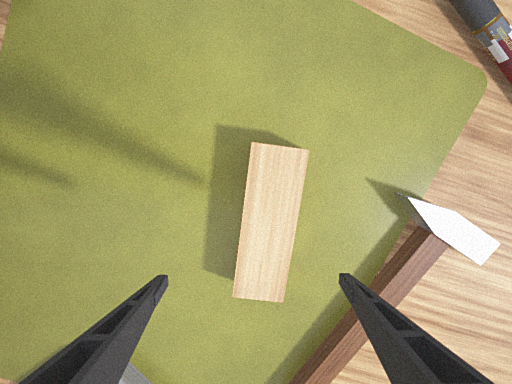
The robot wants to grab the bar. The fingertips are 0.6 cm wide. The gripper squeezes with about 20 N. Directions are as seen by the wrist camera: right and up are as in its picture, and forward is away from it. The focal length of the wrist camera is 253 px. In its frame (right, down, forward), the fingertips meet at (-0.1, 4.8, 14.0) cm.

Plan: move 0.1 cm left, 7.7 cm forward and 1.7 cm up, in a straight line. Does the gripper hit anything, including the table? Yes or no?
Yes
